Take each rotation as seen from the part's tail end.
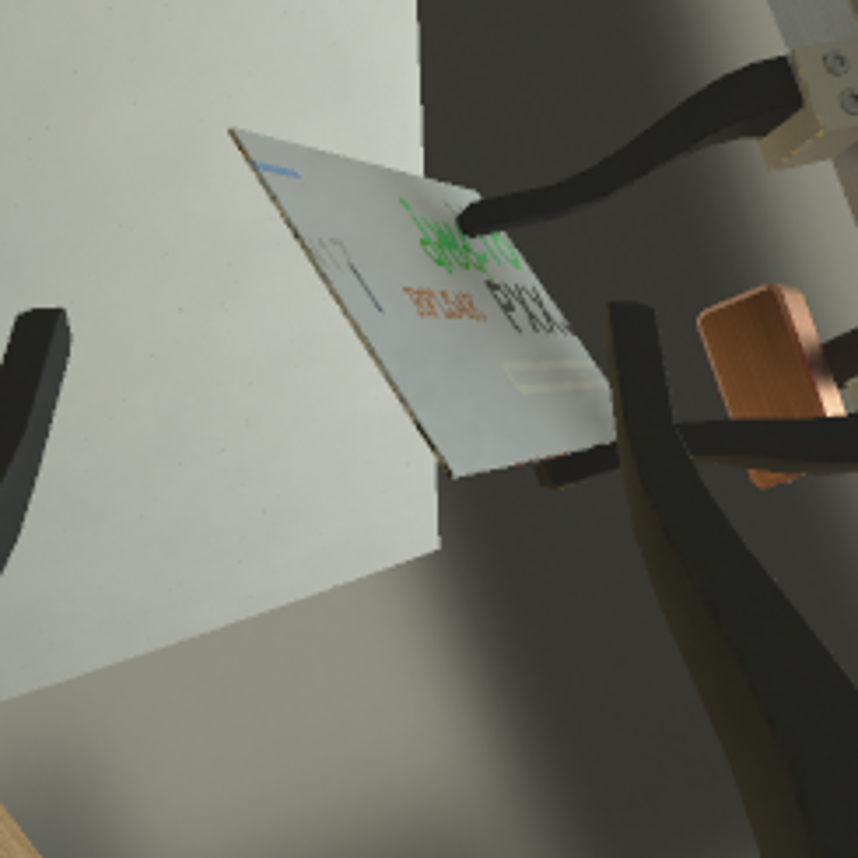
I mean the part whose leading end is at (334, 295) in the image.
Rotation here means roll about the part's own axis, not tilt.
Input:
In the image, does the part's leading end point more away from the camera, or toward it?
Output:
toward
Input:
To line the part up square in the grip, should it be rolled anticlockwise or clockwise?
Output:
anticlockwise
